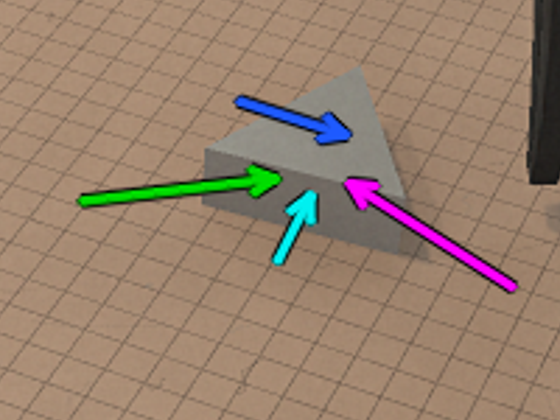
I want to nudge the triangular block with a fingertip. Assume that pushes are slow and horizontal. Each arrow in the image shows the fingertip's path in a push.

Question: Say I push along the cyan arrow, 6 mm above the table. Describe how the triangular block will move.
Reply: It slides along with almost no turn.
